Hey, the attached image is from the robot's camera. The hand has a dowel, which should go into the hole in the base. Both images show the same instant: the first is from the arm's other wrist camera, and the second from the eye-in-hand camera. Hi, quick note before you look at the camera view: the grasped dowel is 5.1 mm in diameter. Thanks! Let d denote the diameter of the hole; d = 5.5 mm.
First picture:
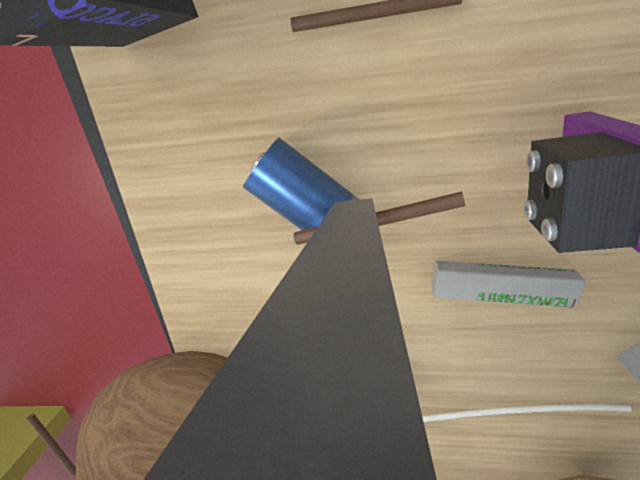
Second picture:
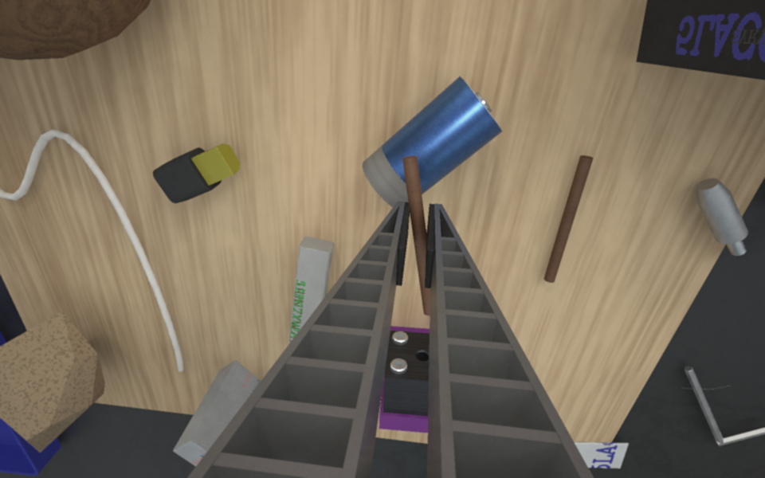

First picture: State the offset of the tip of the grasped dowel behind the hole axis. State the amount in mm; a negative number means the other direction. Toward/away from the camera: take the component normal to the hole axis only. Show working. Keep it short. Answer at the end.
The first picture: tip at (464, 198), hole at (545, 190)
The second picture: tip at (429, 312), hole at (422, 355)
Let g be the gap along the axis, d the offset away from the first picture's camera, and s the offset downward in the first picture
s ≈ -0.3 mm
In the first picture it looks 23.0 mm out along the axis: 0.94 g + 0.35 d = 23.0
In the second picture it looks 1.1 mm across the axis (right is positive): -0.44 d - 0.9 s = 1.1
Solving: g = 25.2 mm, d = -1.9 mm
Answer: -1.9
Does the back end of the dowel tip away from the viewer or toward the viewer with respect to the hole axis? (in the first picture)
away
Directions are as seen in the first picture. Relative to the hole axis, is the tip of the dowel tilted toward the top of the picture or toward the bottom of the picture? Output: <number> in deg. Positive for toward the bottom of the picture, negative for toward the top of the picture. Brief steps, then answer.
Tip at (464, 198)
50 mm back along its center line: (324, 231)
If it were straight, that would be at (314, 214)
The difference has a component of 18.5 px toward the bottom of the picture
At about 2.77 px/mm, that's 18.5 / 2.77 = 6.7 mm
Its back end leans asin(6.7 / 50) = 8° that way, so its tip points toward the top of the picture
Answer: -8
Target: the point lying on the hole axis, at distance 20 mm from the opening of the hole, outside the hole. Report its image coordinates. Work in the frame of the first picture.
(479, 198)
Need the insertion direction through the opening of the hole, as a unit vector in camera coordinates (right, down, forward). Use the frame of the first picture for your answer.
[0.98, -0.09, -0.18]
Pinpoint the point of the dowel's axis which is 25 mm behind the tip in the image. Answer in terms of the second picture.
(422, 254)
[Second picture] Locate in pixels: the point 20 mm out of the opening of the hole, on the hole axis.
(426, 319)
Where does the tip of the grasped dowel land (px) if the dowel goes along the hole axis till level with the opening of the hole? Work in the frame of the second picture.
(425, 358)
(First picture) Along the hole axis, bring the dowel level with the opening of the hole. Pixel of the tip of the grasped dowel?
(547, 189)
